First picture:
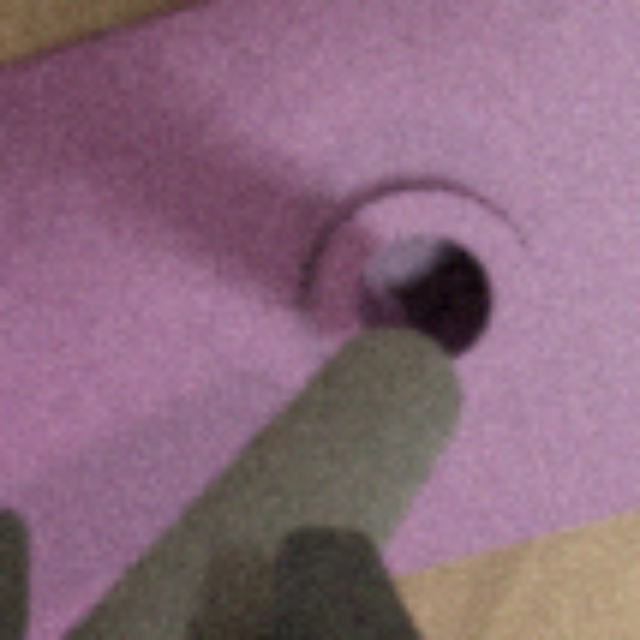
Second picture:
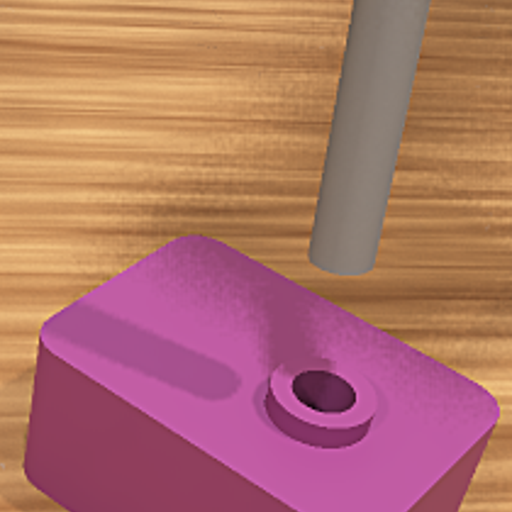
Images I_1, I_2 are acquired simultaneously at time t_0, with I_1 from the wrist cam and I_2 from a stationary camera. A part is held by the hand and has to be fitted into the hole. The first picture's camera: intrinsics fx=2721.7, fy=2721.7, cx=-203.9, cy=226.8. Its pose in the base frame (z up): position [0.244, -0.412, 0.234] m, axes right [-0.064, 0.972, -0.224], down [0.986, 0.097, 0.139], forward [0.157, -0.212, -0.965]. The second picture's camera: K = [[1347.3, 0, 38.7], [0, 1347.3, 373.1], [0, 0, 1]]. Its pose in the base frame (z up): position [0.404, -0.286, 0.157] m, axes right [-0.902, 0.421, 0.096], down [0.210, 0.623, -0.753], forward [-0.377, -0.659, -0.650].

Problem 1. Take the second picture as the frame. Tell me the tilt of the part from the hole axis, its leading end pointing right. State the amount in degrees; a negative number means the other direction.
5
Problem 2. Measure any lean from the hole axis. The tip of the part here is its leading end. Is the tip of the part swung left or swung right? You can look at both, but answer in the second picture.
It's swung right.
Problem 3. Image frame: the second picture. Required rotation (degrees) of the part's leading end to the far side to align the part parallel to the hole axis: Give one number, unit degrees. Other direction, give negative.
5
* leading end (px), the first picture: (390, 397)
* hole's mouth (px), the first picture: (425, 299)
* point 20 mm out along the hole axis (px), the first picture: (424, 345)
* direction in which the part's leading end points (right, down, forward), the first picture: [0.34, -0.12, 0.93]
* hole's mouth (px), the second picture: (323, 391)
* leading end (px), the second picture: (341, 259)
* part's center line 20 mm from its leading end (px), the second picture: (365, 136)
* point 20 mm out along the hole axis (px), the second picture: (354, 294)
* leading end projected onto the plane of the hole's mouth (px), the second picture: (302, 387)
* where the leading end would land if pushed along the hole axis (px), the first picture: (395, 332)
